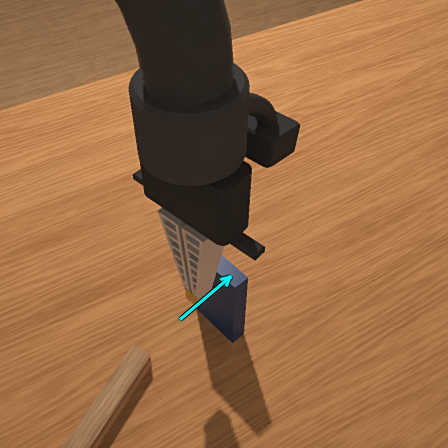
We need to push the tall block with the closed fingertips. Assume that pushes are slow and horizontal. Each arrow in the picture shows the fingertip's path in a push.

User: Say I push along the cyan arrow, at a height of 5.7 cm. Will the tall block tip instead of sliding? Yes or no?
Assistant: Yes

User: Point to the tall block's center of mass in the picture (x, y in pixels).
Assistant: [219, 294]
